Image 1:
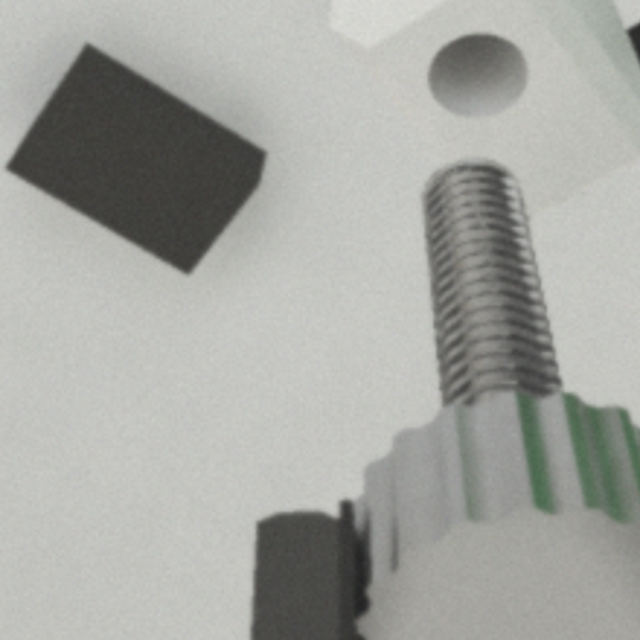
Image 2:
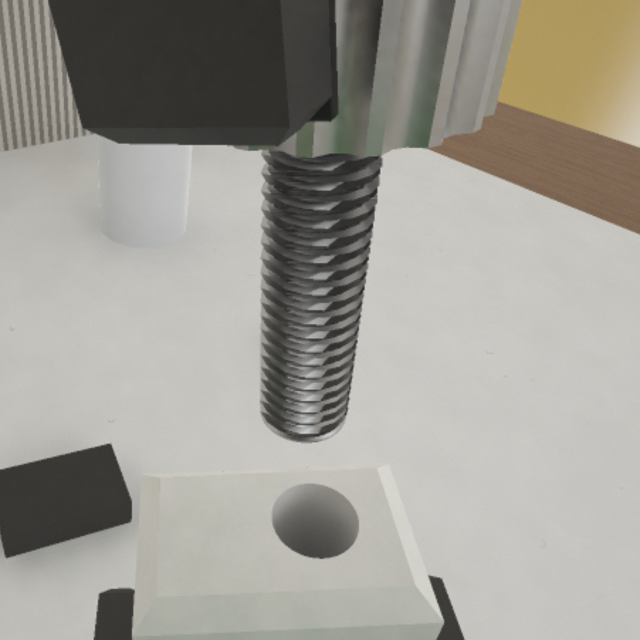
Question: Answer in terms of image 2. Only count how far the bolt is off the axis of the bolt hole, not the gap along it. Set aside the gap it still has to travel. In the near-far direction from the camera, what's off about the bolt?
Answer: It's too far from the camera.

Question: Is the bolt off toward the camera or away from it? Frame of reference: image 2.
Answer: away

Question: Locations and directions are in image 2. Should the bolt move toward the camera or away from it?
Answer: toward

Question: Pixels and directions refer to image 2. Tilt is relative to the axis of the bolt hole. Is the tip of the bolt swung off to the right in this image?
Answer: Yes.

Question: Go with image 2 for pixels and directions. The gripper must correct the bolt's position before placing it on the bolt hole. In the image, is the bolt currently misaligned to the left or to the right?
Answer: To the left

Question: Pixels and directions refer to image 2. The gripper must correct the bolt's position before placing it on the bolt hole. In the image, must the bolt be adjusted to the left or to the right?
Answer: To the right
